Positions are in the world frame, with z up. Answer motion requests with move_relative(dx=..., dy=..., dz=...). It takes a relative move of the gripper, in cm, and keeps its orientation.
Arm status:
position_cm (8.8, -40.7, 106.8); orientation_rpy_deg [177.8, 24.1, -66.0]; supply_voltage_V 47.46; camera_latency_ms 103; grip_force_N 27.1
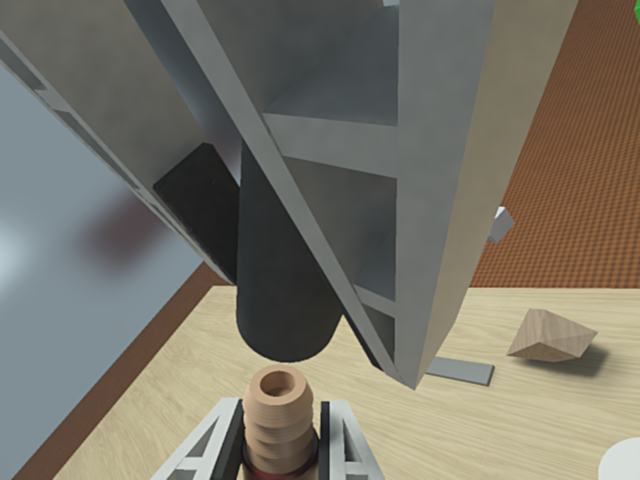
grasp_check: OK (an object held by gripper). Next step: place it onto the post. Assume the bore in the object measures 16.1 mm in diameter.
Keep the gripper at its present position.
move_relative(dx=0.0, dy=0.0, dz=0.0)

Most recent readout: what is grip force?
27.1 N
